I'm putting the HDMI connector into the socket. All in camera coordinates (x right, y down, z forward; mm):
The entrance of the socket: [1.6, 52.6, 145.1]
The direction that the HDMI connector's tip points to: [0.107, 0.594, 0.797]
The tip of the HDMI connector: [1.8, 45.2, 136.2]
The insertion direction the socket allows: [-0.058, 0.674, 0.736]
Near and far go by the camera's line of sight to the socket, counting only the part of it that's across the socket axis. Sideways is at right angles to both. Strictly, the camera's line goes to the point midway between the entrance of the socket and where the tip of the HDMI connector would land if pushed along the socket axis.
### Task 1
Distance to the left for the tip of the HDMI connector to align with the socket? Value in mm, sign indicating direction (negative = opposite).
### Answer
-0.4
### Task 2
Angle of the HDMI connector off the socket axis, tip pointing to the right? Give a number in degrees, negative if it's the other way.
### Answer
8
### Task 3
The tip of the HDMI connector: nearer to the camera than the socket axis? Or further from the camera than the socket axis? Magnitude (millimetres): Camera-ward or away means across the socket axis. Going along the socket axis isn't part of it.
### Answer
nearer, 0.7 mm
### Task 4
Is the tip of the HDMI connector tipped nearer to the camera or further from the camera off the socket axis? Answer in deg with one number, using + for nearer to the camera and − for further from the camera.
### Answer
-7
